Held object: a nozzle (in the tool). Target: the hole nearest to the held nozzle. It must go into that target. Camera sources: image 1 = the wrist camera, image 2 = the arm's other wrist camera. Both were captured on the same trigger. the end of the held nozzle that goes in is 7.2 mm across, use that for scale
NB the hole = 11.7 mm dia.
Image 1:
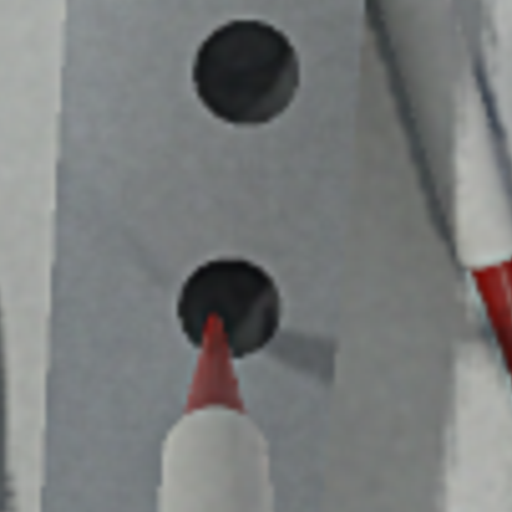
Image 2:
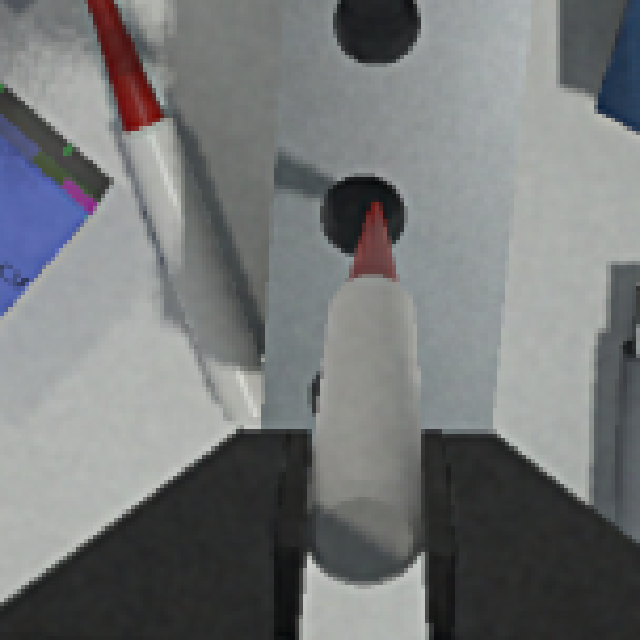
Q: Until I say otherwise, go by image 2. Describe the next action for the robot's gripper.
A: Move the nozzle 1.7 mm left. Then push it straight in.
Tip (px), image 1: (214, 320)
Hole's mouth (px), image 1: (229, 308)
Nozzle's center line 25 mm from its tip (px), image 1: (214, 389)
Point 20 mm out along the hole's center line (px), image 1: (229, 360)
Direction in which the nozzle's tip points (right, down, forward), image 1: [0.00, -0.19, 0.98]
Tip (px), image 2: (375, 207)
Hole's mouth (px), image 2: (363, 216)
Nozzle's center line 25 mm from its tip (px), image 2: (373, 262)
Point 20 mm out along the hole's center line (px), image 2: (361, 259)
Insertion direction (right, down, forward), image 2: [0.01, -0.19, 0.98]
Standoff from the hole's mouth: 0.4 mm
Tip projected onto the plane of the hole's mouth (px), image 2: (375, 206)
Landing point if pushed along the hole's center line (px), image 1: (214, 319)
